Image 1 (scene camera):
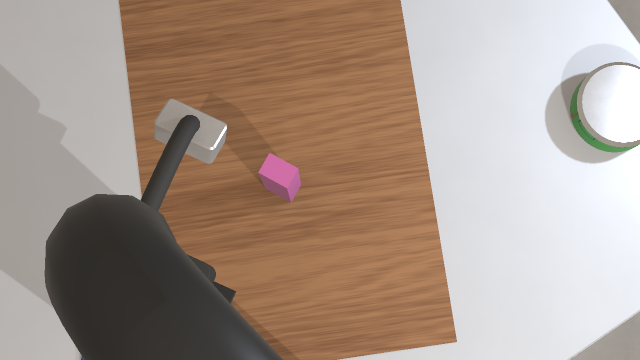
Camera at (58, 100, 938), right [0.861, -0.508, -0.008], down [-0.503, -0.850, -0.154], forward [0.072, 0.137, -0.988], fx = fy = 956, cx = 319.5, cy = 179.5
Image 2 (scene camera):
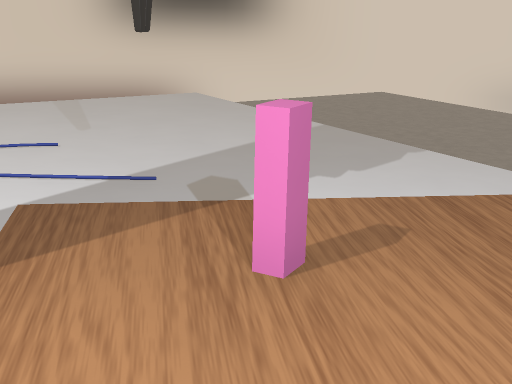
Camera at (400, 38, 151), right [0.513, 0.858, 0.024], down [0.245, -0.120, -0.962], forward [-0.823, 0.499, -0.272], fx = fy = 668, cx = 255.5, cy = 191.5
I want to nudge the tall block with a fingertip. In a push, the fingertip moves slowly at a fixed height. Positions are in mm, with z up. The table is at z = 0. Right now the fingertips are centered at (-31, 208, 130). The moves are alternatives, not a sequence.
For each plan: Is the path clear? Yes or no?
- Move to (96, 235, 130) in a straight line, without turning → Yes
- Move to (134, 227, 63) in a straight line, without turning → No
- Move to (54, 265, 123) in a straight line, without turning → Yes
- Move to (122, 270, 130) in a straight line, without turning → Yes
